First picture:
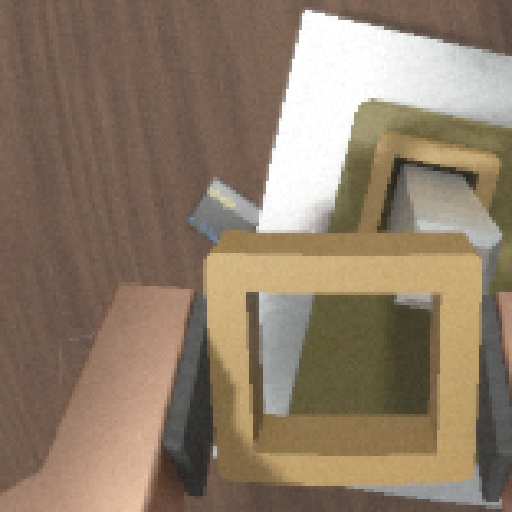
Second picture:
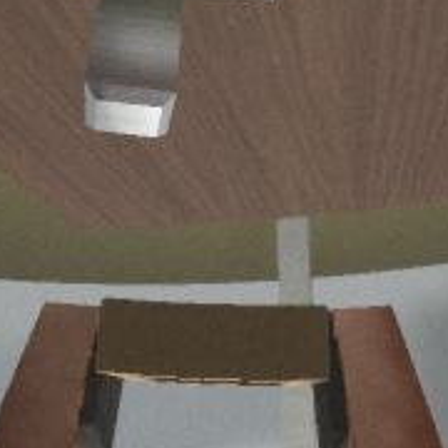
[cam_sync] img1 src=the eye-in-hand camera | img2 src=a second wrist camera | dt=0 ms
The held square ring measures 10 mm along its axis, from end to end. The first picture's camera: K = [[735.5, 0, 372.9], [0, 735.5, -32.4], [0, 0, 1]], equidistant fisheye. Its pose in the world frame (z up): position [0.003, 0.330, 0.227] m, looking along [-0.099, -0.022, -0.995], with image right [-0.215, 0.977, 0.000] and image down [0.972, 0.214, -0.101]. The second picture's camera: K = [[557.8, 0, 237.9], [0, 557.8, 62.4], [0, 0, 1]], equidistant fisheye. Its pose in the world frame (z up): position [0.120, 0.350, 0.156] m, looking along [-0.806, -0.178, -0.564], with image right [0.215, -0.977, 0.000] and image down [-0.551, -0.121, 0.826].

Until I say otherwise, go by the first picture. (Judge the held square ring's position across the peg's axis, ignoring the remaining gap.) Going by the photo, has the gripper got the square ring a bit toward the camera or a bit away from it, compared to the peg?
A bit toward the camera, 4 mm.
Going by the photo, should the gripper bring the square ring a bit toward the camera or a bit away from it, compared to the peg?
A bit away from the camera, 4 mm.
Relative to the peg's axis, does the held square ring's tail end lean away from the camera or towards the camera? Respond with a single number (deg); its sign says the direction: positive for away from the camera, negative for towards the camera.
0
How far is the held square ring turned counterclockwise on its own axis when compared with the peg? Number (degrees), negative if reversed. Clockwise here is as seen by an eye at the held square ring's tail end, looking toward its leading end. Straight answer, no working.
12
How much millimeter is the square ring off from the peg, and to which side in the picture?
15 mm to the left
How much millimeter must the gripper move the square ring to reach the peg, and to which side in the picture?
15 mm to the right
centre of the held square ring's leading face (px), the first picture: (345, 344)
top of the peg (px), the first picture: (450, 274)
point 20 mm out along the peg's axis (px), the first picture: (465, 318)
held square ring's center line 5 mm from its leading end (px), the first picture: (344, 362)
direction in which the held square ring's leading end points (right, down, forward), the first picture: [-0.02, 0.10, 1.00]
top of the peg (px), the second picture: (127, 119)
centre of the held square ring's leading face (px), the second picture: (217, 319)
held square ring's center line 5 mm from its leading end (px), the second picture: (216, 352)
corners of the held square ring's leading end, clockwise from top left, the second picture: (99, 296), (329, 303), (304, 331), (137, 326)
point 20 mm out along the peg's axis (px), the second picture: (115, 233)
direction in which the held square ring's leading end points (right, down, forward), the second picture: [0.02, -0.82, 0.57]
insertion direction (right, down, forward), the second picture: [0.00, -0.83, 0.56]
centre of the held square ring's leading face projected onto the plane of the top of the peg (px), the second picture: (220, 125)
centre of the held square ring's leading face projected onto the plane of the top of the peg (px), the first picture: (352, 265)
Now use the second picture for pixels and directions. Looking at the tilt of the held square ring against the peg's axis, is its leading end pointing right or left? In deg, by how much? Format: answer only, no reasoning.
right, 1°
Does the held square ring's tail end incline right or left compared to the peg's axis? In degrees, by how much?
left, 1°
